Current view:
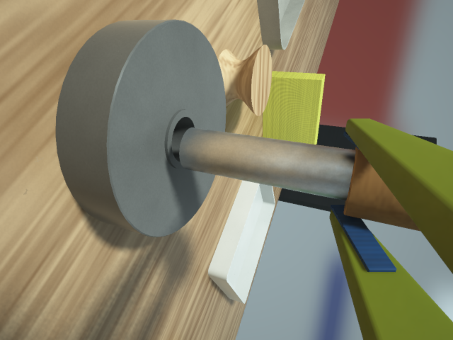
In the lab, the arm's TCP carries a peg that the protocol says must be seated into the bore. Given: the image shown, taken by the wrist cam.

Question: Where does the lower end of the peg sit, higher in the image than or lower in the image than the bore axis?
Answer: Lower

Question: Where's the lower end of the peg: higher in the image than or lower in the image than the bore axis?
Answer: Lower

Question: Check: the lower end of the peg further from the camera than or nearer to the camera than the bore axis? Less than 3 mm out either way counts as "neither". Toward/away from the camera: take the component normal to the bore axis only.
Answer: Nearer

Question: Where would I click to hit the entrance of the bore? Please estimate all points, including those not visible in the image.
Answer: [184, 139]

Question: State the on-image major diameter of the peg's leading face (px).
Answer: 42 px

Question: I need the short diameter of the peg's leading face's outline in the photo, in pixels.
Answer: 20 px

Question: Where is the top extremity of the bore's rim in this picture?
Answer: [187, 117]

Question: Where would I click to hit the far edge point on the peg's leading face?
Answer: [199, 149]

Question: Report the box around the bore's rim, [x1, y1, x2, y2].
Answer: [171, 116, 195, 161]

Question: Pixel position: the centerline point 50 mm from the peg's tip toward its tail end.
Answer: [289, 165]

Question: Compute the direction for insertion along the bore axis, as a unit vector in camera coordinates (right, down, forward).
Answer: [-0.92, -0.17, 0.36]

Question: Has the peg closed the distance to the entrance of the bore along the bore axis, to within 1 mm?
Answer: No

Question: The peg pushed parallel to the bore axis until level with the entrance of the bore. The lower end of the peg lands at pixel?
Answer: [176, 146]
